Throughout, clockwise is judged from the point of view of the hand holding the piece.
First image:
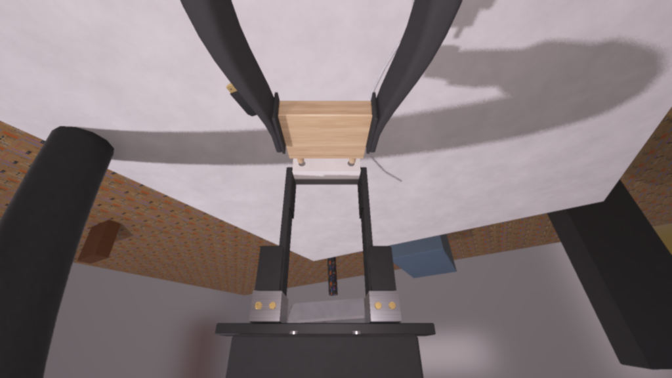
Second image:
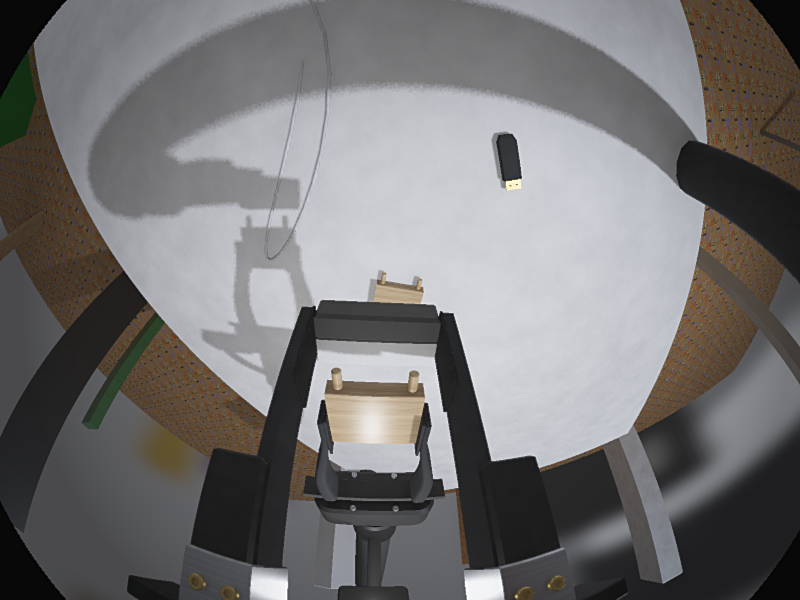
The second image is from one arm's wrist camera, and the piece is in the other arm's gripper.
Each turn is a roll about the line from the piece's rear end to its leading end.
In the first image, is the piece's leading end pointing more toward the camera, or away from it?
away

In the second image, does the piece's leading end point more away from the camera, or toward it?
toward
